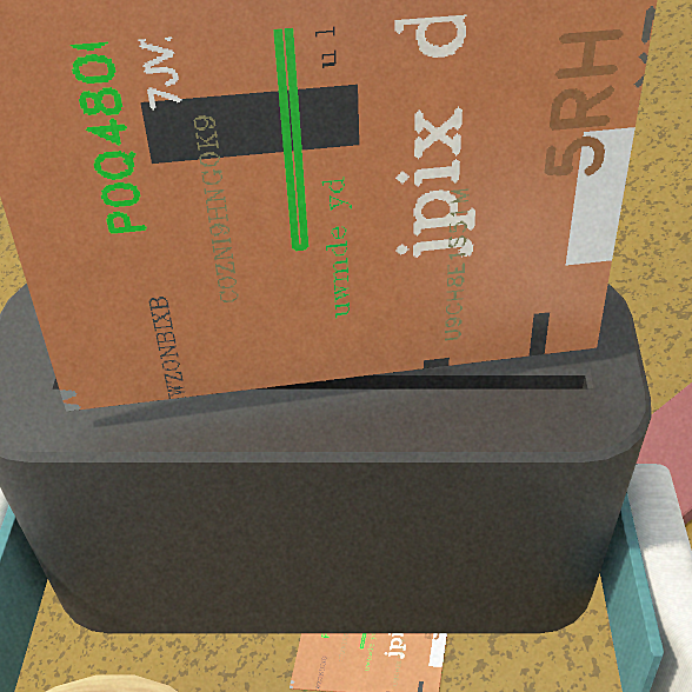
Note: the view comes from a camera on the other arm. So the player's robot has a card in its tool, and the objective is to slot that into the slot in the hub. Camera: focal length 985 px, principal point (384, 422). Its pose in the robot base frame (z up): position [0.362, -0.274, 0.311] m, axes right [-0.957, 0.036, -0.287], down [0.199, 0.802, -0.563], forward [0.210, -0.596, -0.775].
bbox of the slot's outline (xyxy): [62, 372, 583, 385]
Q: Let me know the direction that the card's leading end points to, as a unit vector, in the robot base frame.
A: [0.28, 0.19, -0.94]
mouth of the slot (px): (323, 379)
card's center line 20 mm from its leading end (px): (330, 202)
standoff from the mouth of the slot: 0.2 cm
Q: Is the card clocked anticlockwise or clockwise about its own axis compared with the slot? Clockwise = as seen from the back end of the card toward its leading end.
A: anticlockwise
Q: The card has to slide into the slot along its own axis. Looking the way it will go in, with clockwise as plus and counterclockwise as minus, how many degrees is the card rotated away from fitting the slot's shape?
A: -10°
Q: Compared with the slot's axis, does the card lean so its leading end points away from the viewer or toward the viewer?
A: toward
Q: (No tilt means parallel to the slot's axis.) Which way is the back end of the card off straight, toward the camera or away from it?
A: Away from the camera, by 8°.
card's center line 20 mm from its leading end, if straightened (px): (331, 221)
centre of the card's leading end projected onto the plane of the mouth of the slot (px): (340, 391)
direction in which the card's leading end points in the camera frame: [0.01, 0.74, 0.68]
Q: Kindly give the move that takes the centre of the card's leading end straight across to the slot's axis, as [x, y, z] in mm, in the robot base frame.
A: [1.7, -1.8, 0.4]
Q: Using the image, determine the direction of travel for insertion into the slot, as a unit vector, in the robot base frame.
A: [0.29, 0.04, -0.96]
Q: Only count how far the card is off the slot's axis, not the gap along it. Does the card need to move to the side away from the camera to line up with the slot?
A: Yes
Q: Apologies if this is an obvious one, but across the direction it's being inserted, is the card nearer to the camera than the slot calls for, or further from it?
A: nearer
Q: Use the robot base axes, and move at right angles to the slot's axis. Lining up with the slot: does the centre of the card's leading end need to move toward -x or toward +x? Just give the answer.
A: +x
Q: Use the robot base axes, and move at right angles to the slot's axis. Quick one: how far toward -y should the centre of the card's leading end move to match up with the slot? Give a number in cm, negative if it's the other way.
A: 0.2
